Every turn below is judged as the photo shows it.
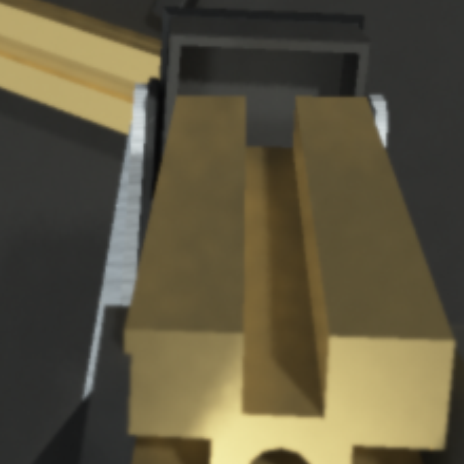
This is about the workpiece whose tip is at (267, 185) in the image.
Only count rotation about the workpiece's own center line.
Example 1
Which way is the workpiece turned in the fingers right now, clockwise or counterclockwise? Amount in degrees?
3° counterclockwise
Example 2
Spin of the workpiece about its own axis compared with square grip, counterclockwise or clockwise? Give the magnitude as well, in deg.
3° counterclockwise
